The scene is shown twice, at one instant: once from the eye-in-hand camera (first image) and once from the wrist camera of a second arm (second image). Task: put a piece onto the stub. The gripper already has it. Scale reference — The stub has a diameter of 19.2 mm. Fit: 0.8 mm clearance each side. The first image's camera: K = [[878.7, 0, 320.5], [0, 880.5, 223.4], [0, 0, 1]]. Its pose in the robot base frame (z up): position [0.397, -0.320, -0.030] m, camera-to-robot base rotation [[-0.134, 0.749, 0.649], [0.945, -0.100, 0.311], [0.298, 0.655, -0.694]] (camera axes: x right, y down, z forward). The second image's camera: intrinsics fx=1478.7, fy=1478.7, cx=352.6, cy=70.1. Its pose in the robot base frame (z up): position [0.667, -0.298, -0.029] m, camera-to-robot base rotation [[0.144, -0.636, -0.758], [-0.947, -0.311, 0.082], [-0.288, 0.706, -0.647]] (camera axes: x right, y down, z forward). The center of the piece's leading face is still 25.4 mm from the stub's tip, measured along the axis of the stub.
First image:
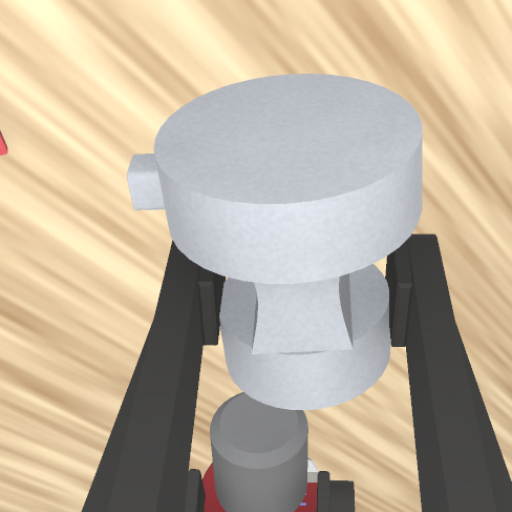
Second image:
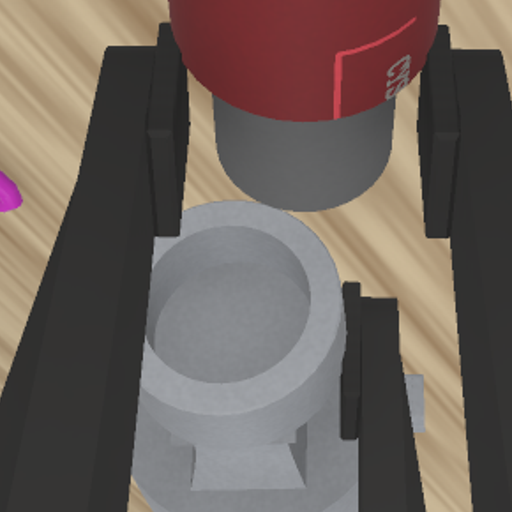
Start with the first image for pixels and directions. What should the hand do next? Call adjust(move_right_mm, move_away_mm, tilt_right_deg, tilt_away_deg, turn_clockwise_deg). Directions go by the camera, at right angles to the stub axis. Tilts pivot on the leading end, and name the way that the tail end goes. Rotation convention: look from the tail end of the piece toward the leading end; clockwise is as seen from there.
adjust(-9.2, 5.6, 4, -5, 0)
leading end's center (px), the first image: (308, 350)
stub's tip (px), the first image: (258, 420)
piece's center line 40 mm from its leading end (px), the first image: (289, 146)
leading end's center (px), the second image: (225, 302)
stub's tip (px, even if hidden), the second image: (304, 147)
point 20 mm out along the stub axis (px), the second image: (303, 242)
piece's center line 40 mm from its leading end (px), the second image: (259, 418)
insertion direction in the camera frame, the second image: [0.03, -0.61, -0.79]
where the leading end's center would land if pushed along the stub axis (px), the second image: (216, 186)
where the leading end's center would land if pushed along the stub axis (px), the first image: (306, 443)
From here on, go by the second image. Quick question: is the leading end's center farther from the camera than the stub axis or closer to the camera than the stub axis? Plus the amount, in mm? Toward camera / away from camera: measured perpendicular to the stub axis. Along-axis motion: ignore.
closer, 4.6 mm
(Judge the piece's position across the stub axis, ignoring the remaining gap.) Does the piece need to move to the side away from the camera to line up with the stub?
Yes
